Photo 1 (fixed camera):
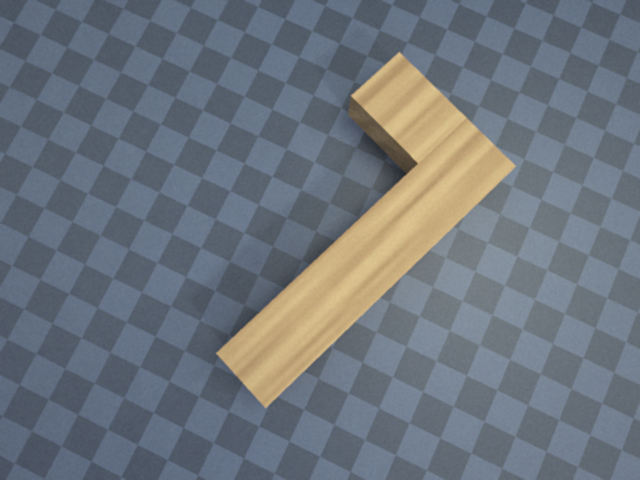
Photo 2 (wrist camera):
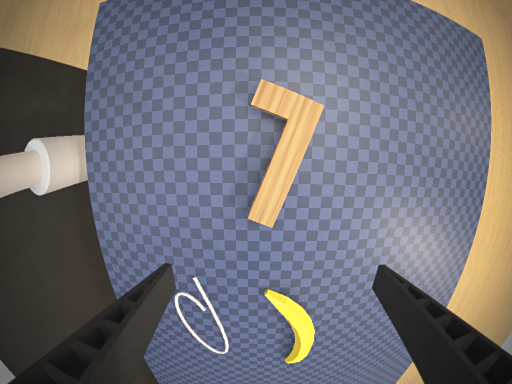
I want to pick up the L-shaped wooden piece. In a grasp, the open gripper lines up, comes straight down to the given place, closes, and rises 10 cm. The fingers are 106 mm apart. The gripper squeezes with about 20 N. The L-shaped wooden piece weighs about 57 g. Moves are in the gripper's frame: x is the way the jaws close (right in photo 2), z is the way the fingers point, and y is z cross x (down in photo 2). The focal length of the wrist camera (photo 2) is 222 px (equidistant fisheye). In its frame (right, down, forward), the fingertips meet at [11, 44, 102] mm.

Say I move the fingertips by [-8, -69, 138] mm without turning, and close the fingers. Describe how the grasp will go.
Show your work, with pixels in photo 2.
Open fingertips: [211, 137] and [313, 139]
Their height above the table: 7 mm
Way in: clear.
The fingers overlap it by 13 mm from their tips.
Width at the pads: 28 mm
Once gripped, the pads press on it head-on.
Weight: about 57 g
Center of mass: [282, 148], 14 mm horizontally from the middle of where it's gripped
The pads can hold that.
Answer: It's held firmly, and lifts cleanly.
